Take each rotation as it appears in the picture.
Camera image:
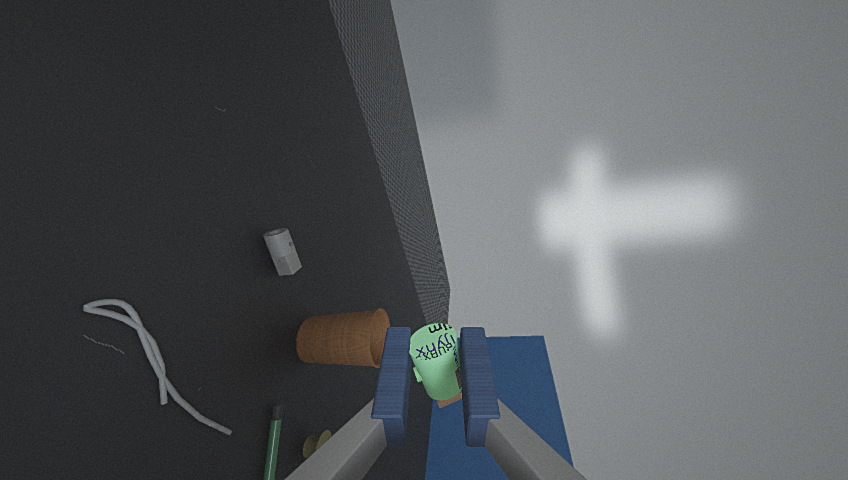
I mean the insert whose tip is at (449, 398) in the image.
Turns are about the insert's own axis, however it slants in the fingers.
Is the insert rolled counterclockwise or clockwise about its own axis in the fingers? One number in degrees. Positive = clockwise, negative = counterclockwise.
-19
